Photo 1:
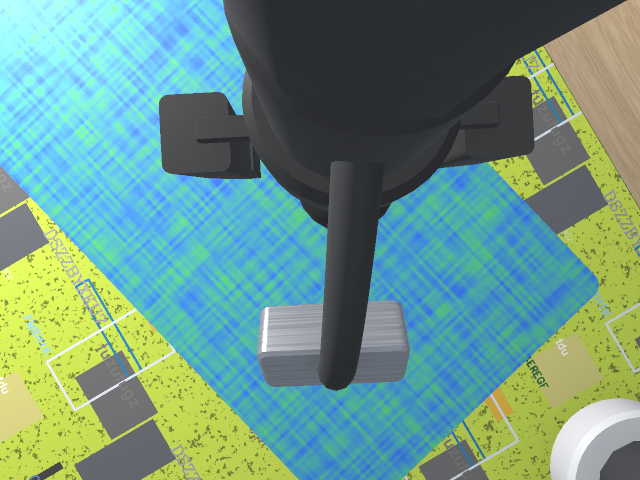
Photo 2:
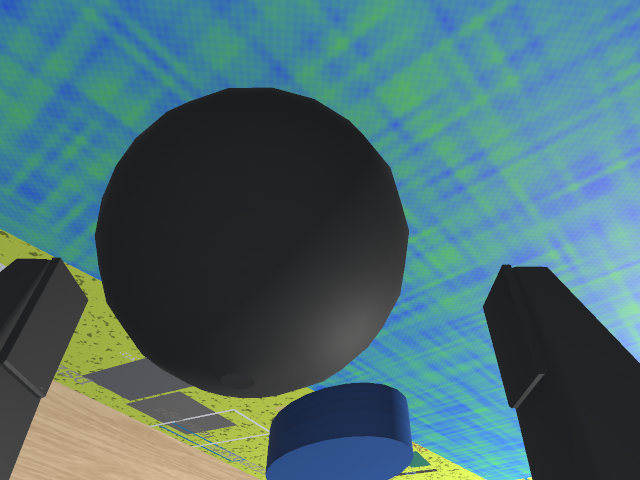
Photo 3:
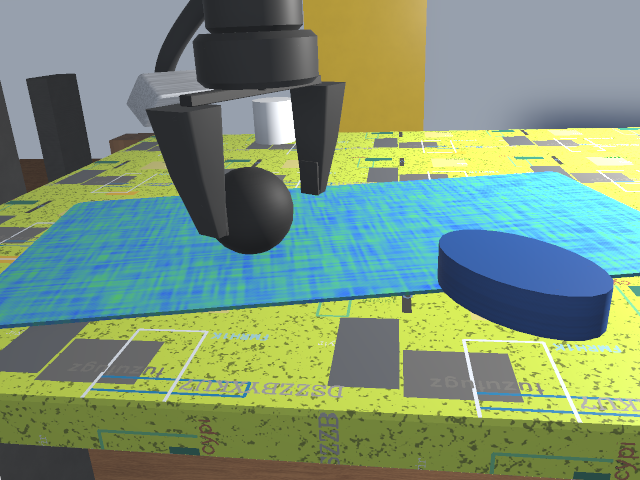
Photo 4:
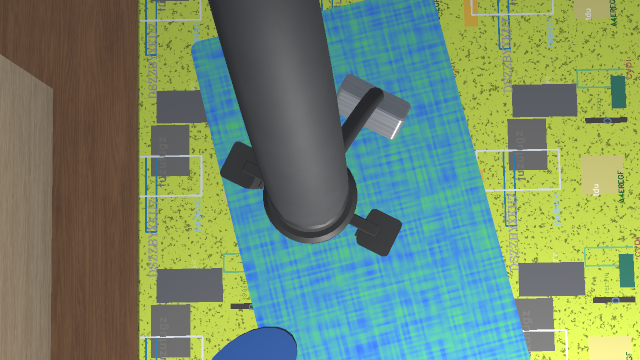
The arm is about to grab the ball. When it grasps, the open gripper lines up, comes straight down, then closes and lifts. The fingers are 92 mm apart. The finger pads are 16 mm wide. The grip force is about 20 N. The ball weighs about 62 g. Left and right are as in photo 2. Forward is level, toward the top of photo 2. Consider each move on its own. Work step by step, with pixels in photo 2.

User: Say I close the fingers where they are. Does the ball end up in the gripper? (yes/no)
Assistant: Open fingertips: (76, 278) and (491, 285)
Their height above the table: 29 mm
Way in: clear.
The fingers overlap it by 29 mm from their tips.
Width at the pads: 56 mm
Once gripped, the pads press on it about 20° from head-on.
Weight: about 62 g
Center of mass: (259, 242), 13 mm horizontally from the middle of where it's gripped
The pads can hold that.
Answer: yes

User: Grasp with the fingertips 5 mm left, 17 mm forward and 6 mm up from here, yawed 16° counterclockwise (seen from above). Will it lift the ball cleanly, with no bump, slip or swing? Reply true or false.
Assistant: Open fingertips: (38, 287) and (509, 205)
Their height above the table: 35 mm
Way in: clear.
The fingers overlap it by 23 mm from their tips.
Width at the pads: 56 mm
Once gripped, the pads press on it about 10° from head-on.
Weight: about 62 g
Center of mass: (259, 242), 5 mm horizontally from the middle of where it's gripped
The pads can hold that.
Answer: true
